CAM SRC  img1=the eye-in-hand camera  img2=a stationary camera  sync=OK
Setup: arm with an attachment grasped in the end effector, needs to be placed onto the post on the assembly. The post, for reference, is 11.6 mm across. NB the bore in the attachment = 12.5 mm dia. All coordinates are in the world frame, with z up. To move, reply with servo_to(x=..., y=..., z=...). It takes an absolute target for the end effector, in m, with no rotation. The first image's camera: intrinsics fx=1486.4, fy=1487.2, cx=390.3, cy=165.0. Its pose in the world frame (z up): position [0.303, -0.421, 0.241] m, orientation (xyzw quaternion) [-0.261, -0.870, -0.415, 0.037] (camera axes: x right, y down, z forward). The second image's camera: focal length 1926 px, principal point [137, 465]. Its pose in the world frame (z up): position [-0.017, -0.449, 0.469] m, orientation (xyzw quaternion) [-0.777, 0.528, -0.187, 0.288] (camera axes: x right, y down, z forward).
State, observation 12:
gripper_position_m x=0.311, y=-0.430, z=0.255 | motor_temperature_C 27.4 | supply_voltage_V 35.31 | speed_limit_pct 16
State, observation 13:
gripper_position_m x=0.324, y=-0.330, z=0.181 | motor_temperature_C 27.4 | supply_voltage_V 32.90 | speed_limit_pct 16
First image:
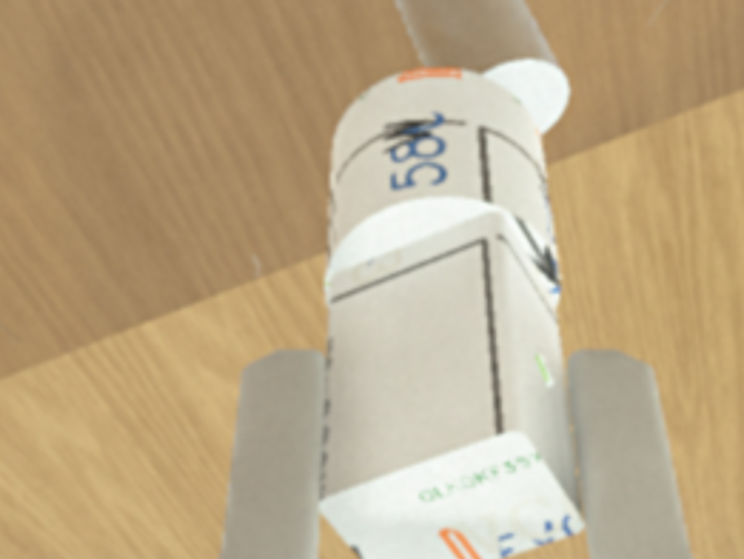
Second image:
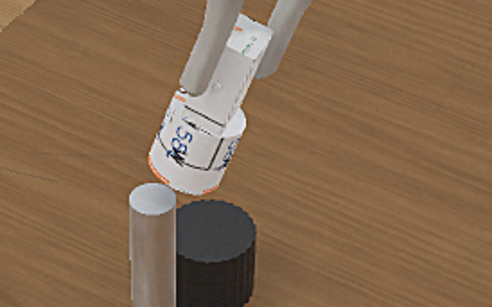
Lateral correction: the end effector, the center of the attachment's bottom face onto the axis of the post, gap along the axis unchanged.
servo_to(x=0.317, y=-0.325, z=0.181)
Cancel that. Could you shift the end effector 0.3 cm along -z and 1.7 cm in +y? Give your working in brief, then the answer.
Now at x=0.324, y=-0.330, z=0.181
Move by x=0.000, y=0.017, z=-0.003
x: 0.324 + 0.000 = 0.324
y: -0.330 + 0.017 = -0.313
z: 0.181 - 0.003 = 0.178
Final answer: servo_to(x=0.324, y=-0.313, z=0.178)
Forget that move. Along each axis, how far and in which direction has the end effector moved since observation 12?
x=0.013, y=0.100, z=-0.074
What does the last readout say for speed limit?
16%
